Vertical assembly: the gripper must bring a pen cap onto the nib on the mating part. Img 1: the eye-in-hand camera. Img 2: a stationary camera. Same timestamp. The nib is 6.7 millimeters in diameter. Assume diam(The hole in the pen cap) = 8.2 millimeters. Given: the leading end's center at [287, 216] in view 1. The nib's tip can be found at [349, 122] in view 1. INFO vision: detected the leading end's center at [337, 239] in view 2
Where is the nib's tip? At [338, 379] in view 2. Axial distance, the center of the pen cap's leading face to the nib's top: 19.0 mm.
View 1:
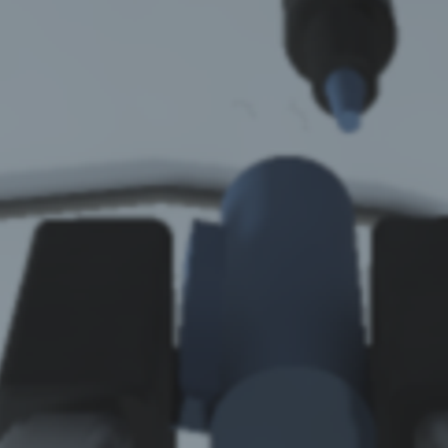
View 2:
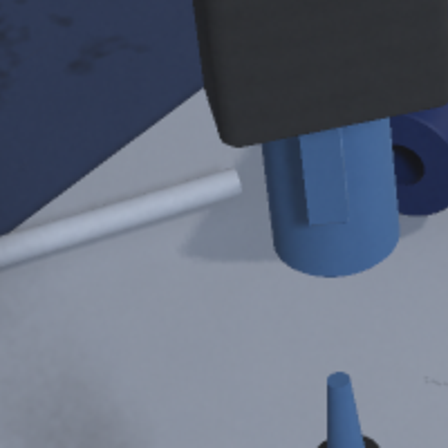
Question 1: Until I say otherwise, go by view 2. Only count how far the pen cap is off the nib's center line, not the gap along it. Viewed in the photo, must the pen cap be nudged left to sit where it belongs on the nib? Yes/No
Yes
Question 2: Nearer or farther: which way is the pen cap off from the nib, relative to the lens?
Nearer
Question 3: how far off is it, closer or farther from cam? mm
closer, 5 mm
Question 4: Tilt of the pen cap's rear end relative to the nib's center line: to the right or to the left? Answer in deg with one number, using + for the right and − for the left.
0.0
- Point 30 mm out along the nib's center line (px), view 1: [364, 272]
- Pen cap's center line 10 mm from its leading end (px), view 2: [326, 137]
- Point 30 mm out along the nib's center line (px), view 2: [306, 90]
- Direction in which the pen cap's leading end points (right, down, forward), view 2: [0.05, 0.84, 0.54]
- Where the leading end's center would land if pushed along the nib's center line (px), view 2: [356, 419]
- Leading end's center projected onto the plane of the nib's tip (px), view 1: [285, 126]
